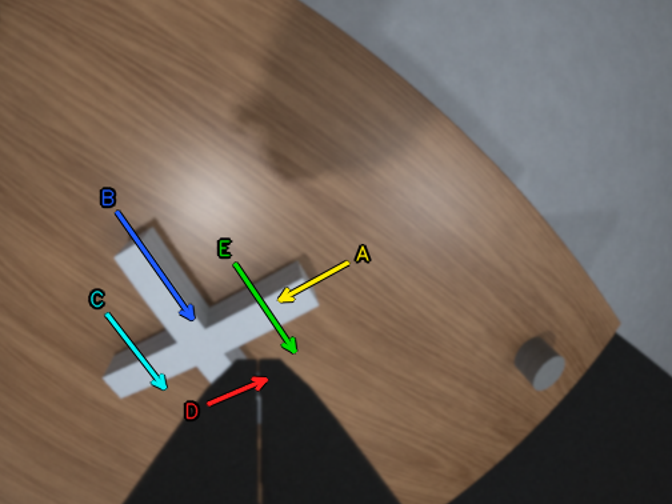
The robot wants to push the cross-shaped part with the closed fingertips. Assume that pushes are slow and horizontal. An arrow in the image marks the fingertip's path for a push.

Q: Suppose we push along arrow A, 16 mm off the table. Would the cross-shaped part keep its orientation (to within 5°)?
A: Yes.
